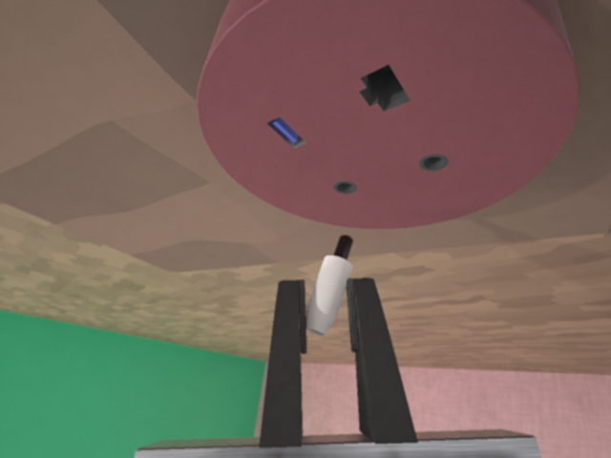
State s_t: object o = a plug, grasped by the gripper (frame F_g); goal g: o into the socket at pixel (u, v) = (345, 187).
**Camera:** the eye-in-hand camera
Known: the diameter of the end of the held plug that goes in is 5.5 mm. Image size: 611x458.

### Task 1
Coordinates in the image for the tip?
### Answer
(347, 237)
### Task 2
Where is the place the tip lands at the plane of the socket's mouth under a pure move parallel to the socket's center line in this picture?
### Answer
(349, 209)
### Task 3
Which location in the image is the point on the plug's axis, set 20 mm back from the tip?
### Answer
(330, 284)
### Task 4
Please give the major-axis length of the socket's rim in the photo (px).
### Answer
17
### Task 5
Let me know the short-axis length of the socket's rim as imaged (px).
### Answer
9
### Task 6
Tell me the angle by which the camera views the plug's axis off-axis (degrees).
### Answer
64
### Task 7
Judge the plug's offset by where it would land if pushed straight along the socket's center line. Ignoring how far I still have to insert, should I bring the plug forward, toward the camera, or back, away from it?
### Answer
I should bring it forward.
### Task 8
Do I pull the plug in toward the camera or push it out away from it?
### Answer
Pull it in toward the camera, 15 mm.
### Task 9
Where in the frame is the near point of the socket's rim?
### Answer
(345, 183)
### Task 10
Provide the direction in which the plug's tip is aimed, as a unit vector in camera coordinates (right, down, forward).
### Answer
[0.34, -0.84, 0.42]
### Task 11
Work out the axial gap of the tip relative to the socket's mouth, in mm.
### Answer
12
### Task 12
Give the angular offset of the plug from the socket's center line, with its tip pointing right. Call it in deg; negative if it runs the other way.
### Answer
12
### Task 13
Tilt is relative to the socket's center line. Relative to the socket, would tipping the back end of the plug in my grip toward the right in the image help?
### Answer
Yes
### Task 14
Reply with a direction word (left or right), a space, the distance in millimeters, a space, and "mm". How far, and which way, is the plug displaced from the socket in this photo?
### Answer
right 2 mm
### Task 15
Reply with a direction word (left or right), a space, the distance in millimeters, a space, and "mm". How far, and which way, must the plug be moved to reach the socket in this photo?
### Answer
left 2 mm
